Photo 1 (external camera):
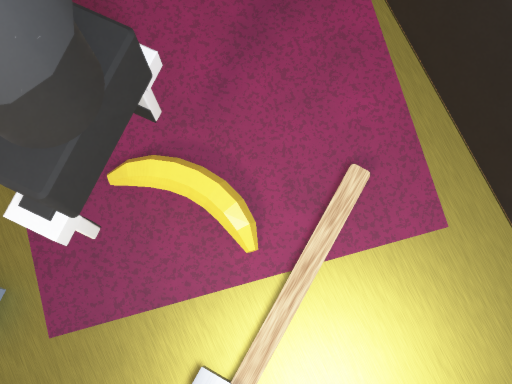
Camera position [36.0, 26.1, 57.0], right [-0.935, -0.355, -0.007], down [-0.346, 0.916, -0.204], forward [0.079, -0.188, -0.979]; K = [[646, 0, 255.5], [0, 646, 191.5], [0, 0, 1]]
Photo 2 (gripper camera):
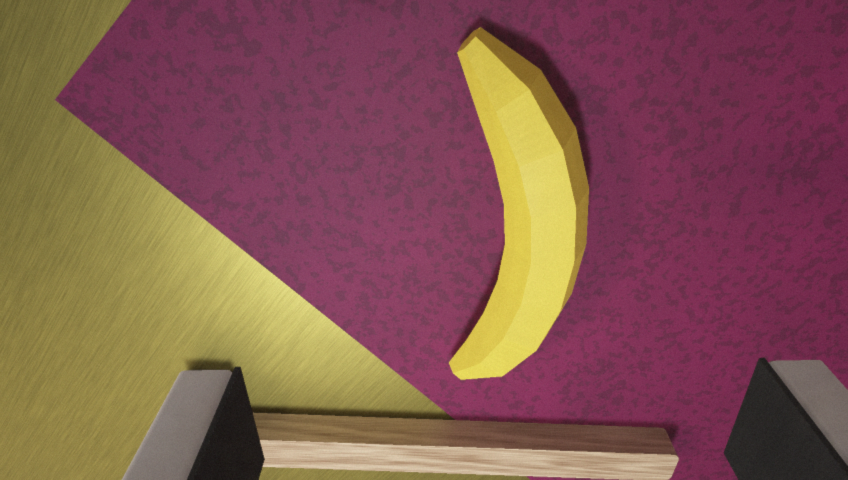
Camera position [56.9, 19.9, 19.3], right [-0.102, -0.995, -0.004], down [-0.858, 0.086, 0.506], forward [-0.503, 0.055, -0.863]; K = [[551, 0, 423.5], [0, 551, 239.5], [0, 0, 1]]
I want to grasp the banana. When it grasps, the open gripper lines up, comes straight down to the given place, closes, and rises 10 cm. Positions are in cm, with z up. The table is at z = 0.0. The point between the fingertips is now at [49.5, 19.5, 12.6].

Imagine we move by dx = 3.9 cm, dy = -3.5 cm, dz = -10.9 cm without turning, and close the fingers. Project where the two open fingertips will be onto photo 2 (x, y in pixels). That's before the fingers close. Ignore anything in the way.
[430, 38] and [705, 31]

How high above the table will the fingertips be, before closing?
1.7 cm

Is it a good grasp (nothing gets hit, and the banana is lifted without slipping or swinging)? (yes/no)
no
